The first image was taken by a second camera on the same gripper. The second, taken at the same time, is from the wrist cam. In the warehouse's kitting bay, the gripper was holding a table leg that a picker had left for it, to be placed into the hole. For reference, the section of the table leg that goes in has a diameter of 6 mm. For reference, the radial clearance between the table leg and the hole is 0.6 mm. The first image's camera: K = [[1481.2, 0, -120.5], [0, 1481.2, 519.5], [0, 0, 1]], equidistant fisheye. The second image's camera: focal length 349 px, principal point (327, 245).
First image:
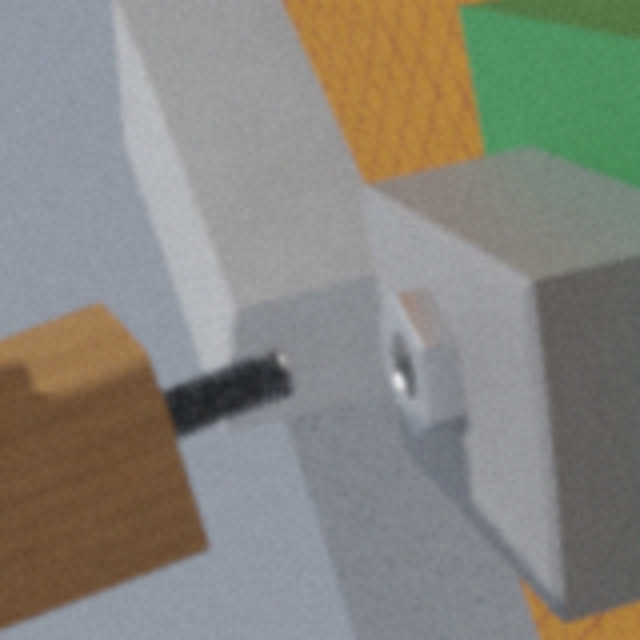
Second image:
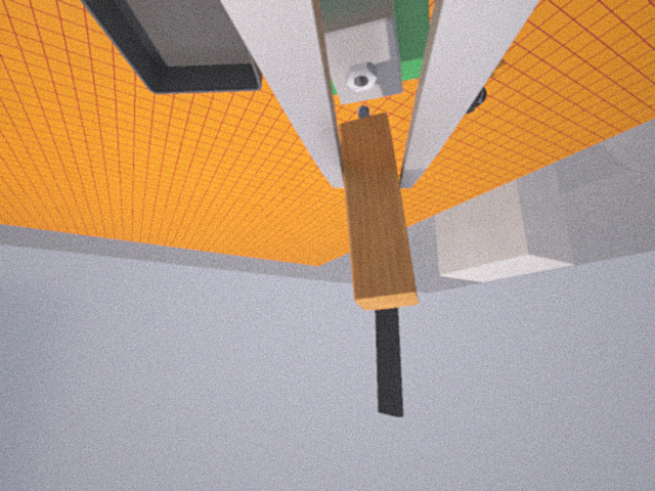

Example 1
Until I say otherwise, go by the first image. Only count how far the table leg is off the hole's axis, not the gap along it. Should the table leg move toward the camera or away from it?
toward
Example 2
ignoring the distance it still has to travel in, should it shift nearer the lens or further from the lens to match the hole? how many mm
nearer the lens, 5.8 mm
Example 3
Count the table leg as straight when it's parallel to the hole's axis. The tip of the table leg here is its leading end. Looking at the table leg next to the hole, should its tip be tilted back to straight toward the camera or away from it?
Its tip should be tilted back toward the camera.
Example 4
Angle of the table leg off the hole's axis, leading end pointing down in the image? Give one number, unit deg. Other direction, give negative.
-6
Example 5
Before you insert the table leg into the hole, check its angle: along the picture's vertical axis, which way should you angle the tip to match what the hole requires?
Down
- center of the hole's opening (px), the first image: (403, 367)
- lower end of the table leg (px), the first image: (285, 370)
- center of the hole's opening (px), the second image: (361, 81)
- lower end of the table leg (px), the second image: (363, 109)
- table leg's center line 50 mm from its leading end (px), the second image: (374, 198)
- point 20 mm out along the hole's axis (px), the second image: (362, 116)
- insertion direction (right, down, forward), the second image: [0.01, -0.96, 0.29]
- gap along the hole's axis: 11.1 mm
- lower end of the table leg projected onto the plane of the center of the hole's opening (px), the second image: (362, 90)
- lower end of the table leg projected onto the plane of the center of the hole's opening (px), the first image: (382, 345)
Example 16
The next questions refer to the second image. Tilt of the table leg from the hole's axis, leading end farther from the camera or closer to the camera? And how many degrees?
farther, 5°
